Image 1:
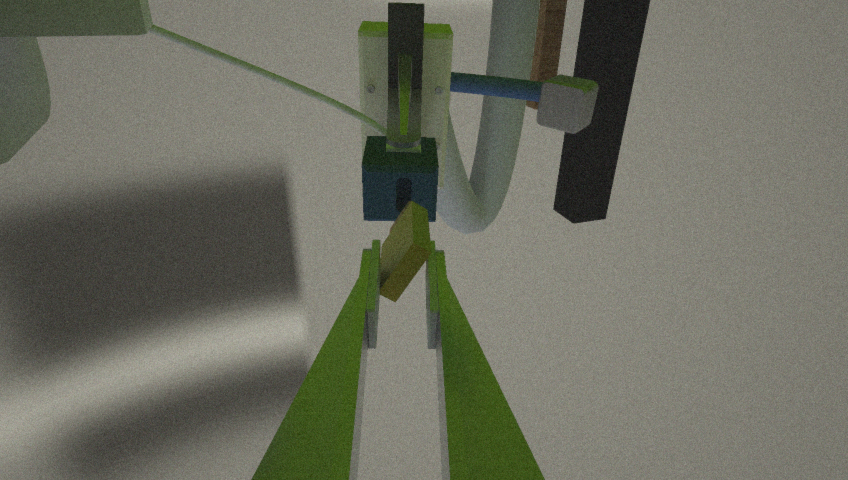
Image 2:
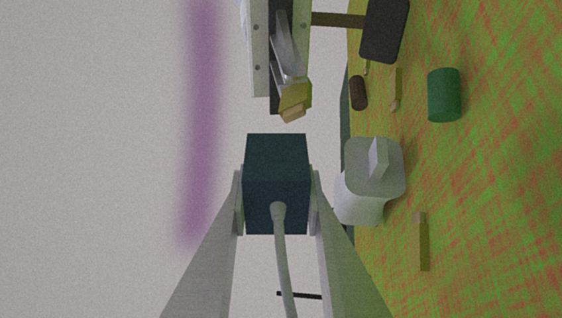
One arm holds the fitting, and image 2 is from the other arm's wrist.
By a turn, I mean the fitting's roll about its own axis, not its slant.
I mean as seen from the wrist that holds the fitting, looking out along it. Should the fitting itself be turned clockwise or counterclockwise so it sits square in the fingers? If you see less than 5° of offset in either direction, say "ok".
counterclockwise
